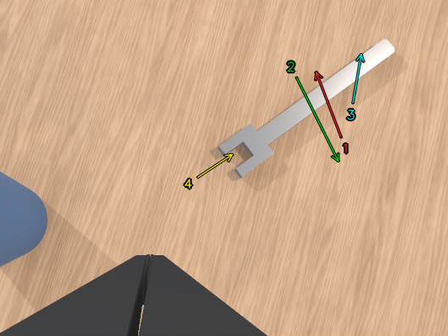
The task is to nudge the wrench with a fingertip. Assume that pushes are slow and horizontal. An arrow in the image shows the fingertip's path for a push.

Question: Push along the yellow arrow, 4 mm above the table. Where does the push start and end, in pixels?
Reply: From [197, 177] to [232, 154]

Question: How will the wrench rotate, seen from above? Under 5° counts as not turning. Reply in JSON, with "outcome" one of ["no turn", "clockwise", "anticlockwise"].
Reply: {"outcome": "no turn"}
